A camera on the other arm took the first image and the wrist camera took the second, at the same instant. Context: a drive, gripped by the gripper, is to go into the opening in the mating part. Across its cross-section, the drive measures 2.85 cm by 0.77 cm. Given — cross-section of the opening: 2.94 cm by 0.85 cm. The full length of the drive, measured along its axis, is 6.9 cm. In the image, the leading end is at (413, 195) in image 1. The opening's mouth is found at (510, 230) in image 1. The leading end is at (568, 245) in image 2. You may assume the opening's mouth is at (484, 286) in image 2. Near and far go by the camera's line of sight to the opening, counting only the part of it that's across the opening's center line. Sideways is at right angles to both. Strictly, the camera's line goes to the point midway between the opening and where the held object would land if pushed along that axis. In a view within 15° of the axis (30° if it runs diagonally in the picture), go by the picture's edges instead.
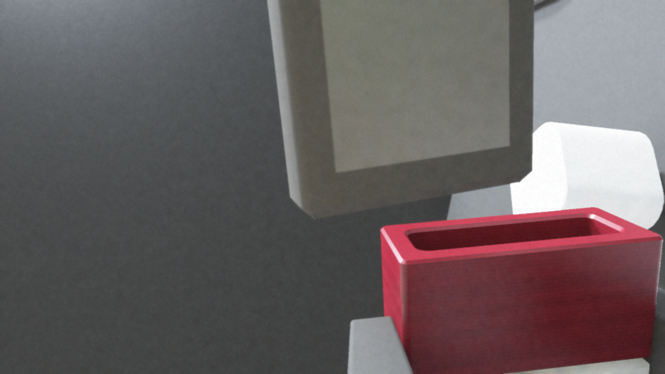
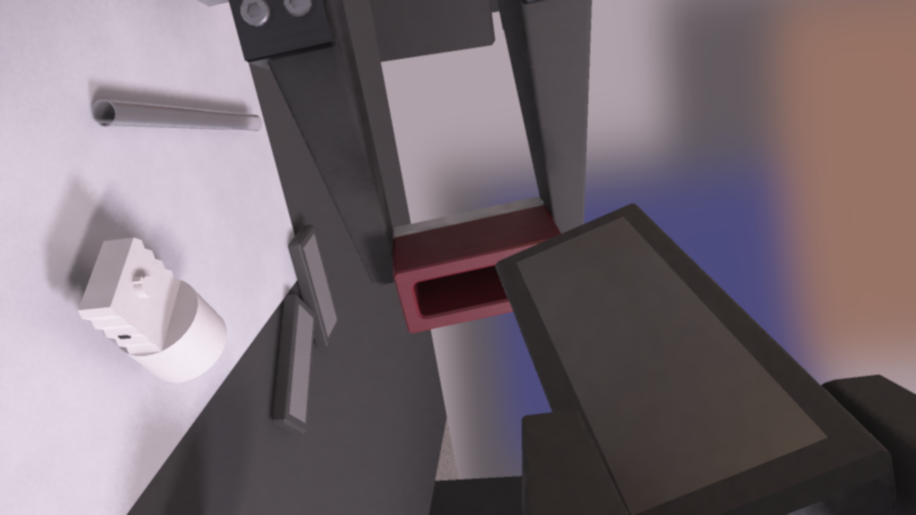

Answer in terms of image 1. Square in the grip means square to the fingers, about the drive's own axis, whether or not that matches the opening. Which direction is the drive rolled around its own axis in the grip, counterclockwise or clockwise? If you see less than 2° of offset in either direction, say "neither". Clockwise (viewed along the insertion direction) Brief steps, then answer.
Across its leading end, its midline runs from (307, 213) to (507, 178)
Square in the fingers, that would run from (305, 203) to (525, 186)
So it's rolled about 19° counterclockwise
Answer: counterclockwise
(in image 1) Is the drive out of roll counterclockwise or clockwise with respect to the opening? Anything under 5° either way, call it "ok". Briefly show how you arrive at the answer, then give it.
Across its leading end, its midline runs from (307, 213) to (507, 178)
Matched to the opening, that would run from (304, 207) to (519, 183)
So it's rolled about 12° counterclockwise
Answer: counterclockwise
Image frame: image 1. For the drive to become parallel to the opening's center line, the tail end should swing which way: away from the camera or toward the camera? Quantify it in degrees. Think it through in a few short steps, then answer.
If it were straight, the drive would be seen about 75° from end-on
It's seen about 75° from end-on
Its tail end leans 75 - 75 = 0°
Answer: 0°
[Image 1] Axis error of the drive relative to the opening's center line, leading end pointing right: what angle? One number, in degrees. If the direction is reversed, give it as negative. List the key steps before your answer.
Leading end at (413, 195)
20 mm back along its center line: (404, 18)
If it were straight, that would be at (409, 17)
The difference has a component of 4.6 px left
At about 9.27 px/mm, that's 4.6 / 9.27 = 0.5 mm
Its tail end leans asin(0.5 / 20) = 1° that way, so its leading end points right
Answer: +1
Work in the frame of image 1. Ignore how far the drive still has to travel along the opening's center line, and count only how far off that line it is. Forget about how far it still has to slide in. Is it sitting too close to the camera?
Yes
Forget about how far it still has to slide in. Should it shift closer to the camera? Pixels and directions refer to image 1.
No
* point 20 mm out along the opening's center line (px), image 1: (514, 91)
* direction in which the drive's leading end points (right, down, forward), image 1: [0.09, 0.97, 0.24]
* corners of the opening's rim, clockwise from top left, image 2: (411, 284), (550, 254), (556, 289), (420, 318)
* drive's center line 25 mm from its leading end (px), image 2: (611, 311)
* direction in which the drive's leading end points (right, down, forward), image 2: [-0.12, -0.43, 0.90]
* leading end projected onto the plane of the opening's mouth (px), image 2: (557, 226)
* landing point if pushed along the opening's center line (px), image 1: (415, 269)
